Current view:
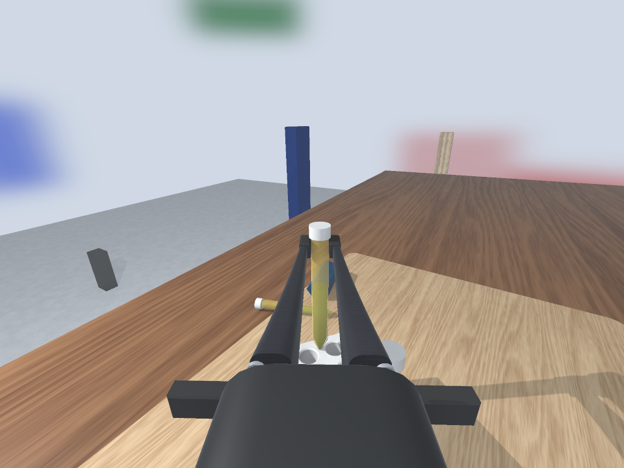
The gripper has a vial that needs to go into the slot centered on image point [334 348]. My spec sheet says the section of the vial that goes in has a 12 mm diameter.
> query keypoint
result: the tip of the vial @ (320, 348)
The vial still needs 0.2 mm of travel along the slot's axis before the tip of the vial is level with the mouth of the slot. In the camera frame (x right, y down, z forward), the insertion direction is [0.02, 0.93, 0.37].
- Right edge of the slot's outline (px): (343, 348)
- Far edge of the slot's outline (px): (334, 341)
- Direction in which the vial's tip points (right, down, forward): [0.02, 0.93, 0.37]
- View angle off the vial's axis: 46.2 degrees
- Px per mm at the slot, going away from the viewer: 0.9
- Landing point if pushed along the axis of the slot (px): (320, 348)
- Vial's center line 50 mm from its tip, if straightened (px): (320, 294)
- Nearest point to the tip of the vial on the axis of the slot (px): (334, 347)
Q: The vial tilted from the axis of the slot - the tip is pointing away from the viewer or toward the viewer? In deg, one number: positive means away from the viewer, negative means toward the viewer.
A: -0.2
